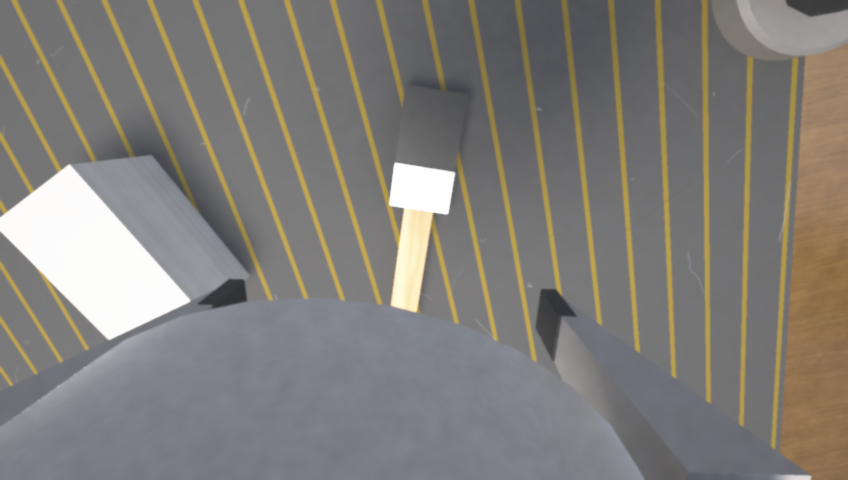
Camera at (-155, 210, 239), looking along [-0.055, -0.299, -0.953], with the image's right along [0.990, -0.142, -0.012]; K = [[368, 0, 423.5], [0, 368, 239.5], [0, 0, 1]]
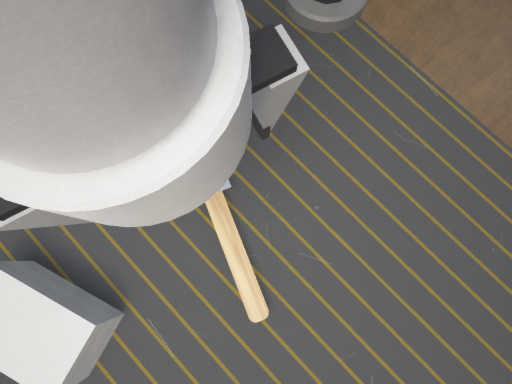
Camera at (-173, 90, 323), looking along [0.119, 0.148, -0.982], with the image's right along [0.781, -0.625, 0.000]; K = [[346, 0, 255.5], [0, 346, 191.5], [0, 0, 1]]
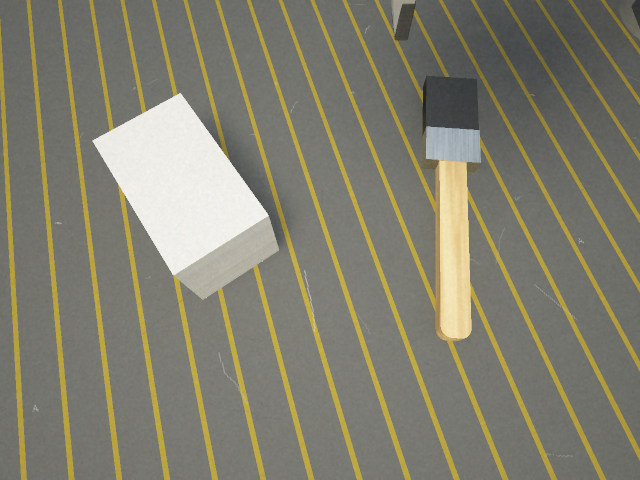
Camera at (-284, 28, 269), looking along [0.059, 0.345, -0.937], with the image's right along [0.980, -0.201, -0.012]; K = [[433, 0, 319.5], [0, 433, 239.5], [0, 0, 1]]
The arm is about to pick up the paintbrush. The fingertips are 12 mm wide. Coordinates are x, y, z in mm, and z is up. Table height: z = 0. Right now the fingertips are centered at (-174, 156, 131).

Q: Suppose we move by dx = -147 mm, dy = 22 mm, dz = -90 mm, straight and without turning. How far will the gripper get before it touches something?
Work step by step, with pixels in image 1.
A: Path of the gripper's tip: (392, 304) to (143, 226)
Height above the table: 131 mm to 41 mm
After 144 mm, a finger hits the block at (66, 219).
Answer: About 144 mm

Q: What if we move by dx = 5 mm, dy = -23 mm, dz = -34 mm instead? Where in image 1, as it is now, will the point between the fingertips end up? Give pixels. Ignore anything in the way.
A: (420, 312)

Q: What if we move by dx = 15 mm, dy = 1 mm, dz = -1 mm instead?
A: (436, 295)
